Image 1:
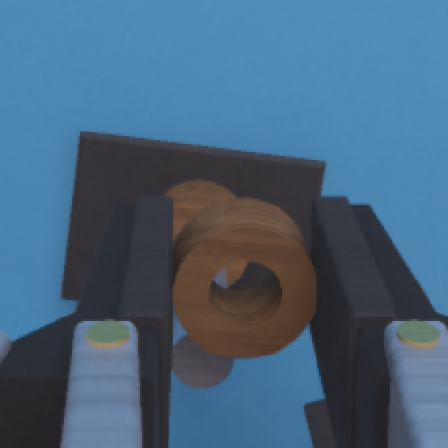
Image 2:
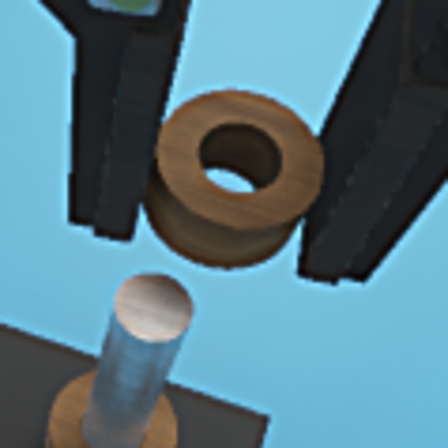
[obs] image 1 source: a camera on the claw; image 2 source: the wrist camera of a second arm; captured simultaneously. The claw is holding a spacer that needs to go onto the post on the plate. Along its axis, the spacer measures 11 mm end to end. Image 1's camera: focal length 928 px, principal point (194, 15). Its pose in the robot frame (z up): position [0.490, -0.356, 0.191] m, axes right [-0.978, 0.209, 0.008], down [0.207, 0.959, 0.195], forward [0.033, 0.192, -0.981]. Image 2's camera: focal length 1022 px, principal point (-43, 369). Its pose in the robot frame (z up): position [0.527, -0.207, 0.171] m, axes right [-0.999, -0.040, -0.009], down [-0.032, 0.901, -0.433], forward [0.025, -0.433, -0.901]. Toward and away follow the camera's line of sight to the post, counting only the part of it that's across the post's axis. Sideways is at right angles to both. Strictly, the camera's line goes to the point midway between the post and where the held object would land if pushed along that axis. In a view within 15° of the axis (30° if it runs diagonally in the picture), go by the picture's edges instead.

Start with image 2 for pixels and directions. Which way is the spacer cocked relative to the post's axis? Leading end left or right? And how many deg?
2° left

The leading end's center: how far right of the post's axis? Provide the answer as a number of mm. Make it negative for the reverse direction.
3

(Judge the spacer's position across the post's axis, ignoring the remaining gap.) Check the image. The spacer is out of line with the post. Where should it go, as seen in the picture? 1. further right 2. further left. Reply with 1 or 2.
2

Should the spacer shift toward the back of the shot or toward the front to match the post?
Toward the front

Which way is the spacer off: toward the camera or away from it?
Away from the camera, 18 mm.
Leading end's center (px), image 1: (239, 259)
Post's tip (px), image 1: (201, 360)
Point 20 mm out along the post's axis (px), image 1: (204, 439)
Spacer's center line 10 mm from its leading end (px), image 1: (245, 292)
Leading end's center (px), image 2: (219, 203)
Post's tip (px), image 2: (154, 306)
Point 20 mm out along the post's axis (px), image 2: (183, 219)
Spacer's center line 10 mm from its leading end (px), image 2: (238, 159)
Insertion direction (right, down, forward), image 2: [0.01, 0.43, 0.90]
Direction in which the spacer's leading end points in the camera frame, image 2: [-0.01, 0.40, 0.91]
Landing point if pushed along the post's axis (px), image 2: (218, 205)
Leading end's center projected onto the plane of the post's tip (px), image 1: (239, 258)
